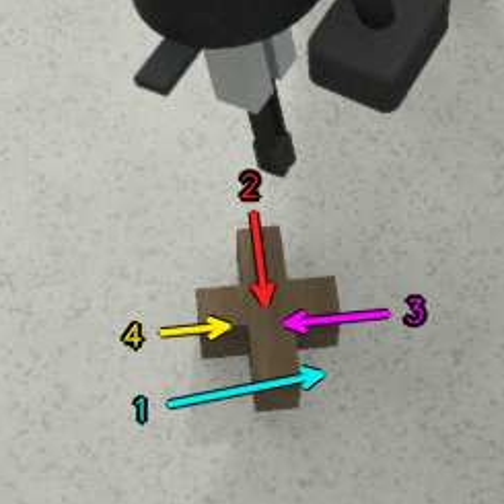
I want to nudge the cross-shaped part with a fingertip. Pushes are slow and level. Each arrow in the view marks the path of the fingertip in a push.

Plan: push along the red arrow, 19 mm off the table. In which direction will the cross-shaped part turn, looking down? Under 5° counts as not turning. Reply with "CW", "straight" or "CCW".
straight
